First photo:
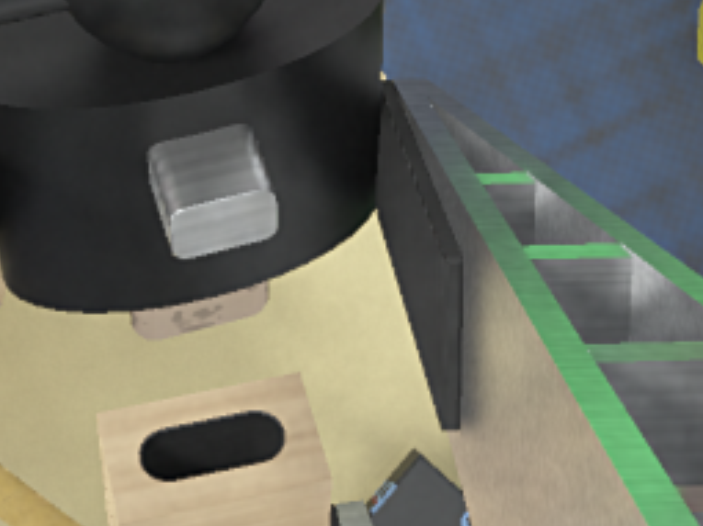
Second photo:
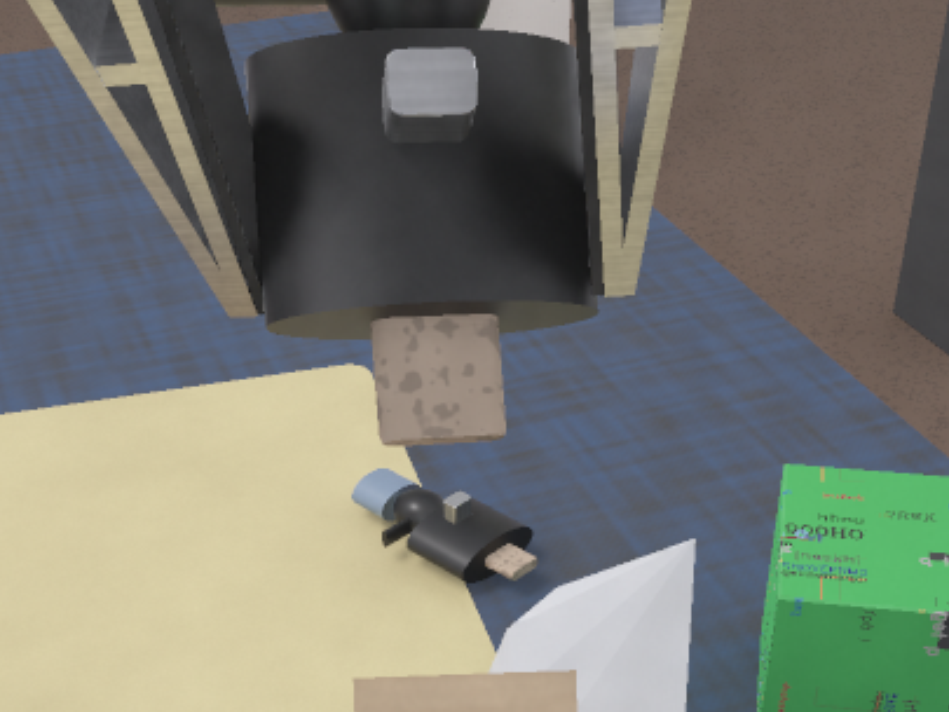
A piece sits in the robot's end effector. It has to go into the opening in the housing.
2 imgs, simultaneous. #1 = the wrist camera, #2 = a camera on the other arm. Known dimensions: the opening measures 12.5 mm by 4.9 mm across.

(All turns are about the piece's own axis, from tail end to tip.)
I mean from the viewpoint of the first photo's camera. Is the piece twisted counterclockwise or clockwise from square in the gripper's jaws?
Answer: Counterclockwise
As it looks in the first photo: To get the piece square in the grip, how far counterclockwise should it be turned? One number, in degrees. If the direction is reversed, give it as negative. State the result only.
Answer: -13
